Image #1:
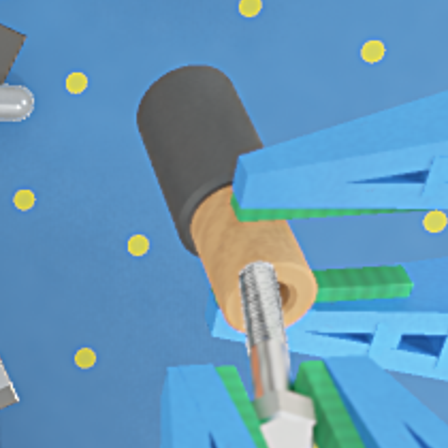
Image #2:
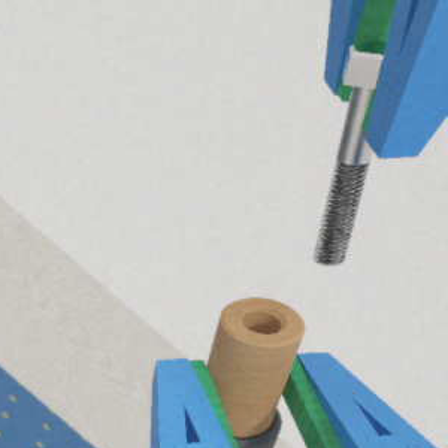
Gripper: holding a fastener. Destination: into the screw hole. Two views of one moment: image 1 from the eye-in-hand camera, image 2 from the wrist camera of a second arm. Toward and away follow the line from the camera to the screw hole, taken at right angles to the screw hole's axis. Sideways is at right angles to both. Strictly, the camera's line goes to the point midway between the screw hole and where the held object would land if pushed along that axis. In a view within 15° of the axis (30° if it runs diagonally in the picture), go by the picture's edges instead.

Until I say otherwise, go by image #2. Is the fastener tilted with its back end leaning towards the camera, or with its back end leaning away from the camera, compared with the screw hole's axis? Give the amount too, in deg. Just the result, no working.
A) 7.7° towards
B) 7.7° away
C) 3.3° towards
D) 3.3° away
B
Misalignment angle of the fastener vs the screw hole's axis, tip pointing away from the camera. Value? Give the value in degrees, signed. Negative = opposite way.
-7.7
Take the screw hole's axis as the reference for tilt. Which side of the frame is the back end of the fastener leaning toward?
Left
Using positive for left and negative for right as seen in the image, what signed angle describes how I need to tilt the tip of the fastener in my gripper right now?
5.2°
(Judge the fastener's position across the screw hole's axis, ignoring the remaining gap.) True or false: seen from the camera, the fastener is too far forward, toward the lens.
False
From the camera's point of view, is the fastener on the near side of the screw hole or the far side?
The far side.
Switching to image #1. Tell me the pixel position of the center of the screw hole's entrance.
[269, 301]
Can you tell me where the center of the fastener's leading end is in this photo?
[257, 275]
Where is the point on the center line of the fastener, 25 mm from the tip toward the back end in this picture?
[279, 428]
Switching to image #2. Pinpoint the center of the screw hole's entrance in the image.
[262, 319]
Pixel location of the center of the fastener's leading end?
[328, 260]
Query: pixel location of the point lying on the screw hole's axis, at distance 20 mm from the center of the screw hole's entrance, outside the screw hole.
[305, 186]
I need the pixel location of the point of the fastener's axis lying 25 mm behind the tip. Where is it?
[376, 63]
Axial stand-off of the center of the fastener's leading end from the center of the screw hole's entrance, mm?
5.9 mm
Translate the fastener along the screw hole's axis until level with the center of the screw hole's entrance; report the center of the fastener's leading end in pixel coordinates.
[315, 295]
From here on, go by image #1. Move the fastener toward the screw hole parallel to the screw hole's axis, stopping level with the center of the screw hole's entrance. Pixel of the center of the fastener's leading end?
[243, 244]
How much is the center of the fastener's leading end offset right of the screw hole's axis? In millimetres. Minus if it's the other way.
-0.1
